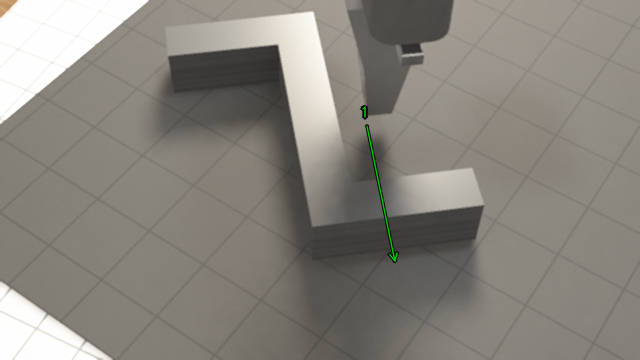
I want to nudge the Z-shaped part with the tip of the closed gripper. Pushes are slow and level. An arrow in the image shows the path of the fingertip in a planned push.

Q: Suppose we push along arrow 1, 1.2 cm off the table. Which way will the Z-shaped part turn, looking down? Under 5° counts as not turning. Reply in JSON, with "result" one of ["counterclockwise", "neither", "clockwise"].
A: {"result": "clockwise"}
